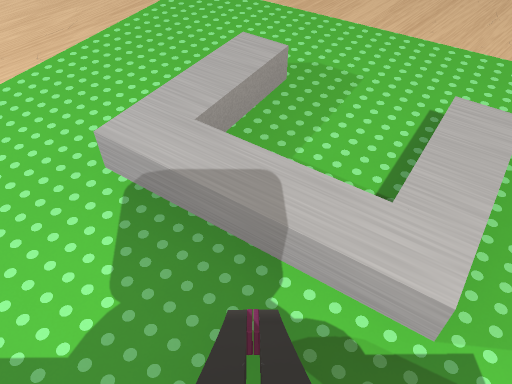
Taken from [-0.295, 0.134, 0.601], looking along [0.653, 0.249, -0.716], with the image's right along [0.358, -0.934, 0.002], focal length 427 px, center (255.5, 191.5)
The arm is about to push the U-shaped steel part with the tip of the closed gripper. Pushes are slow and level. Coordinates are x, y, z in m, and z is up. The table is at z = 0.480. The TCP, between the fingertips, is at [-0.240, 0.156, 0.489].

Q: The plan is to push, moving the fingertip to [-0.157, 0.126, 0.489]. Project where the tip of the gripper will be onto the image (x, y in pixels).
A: [400, 162]

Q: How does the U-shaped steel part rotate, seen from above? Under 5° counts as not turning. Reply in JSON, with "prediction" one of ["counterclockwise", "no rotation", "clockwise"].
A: {"prediction": "counterclockwise"}

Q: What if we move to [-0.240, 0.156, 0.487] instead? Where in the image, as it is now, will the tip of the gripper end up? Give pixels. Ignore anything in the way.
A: [253, 321]

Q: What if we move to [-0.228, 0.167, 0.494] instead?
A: [233, 262]
